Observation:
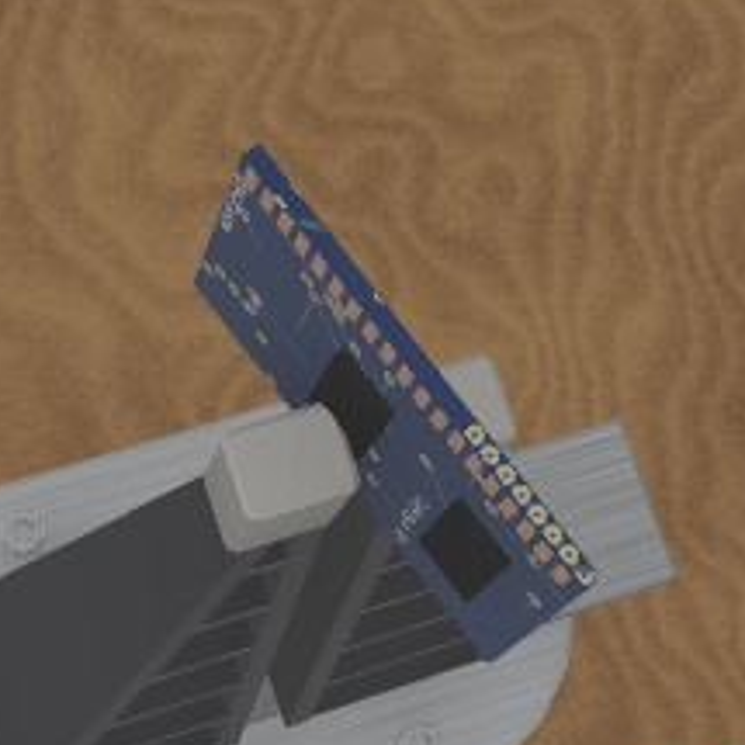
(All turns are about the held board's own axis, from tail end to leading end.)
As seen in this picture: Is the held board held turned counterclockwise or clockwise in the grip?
counterclockwise
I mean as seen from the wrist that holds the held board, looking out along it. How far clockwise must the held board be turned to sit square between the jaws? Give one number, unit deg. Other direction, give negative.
-19
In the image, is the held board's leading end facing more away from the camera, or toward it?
toward
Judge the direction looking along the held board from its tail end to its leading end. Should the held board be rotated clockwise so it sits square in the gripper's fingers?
no
